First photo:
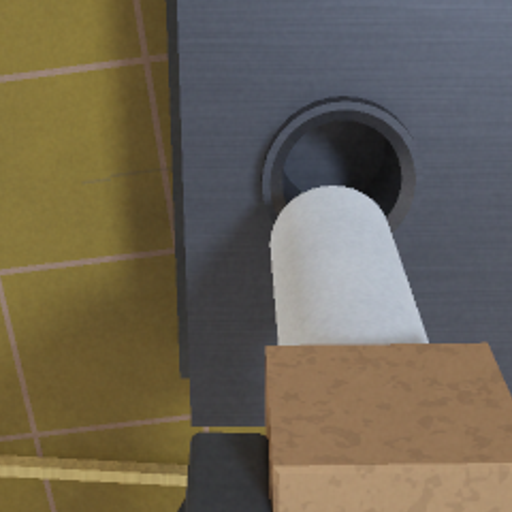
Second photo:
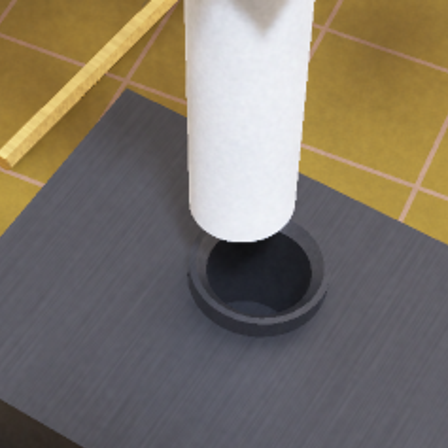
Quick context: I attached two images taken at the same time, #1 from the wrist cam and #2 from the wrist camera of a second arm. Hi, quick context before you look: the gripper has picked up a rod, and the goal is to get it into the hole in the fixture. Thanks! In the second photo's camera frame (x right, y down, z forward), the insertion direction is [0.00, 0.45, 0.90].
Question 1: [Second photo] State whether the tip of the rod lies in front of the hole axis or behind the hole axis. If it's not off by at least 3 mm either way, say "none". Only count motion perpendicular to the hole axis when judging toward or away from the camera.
behind
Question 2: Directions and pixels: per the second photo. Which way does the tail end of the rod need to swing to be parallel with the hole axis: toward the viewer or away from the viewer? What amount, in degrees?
toward, 1°
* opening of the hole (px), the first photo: (342, 184)
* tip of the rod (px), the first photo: (330, 244)
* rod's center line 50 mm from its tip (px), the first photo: (364, 409)
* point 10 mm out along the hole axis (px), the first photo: (347, 200)
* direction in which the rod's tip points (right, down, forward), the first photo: [-0.02, -0.51, 0.86]
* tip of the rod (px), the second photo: (242, 200)
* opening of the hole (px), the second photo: (260, 264)
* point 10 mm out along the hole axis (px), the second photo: (266, 229)
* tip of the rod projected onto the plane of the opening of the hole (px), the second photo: (236, 238)
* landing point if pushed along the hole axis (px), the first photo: (326, 223)
